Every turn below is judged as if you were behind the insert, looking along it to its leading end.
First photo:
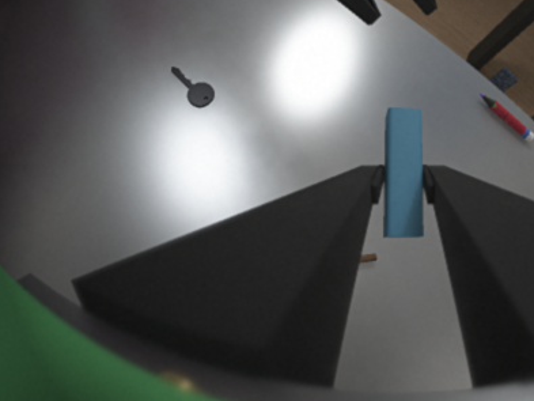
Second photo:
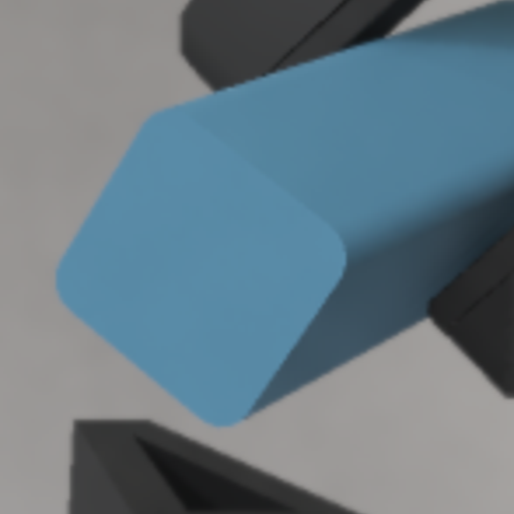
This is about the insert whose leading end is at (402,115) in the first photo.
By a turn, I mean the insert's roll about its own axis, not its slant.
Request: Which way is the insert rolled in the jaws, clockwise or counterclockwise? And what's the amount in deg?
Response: 9.1 degrees clockwise
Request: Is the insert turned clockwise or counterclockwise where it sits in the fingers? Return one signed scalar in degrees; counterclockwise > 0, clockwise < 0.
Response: -9.1
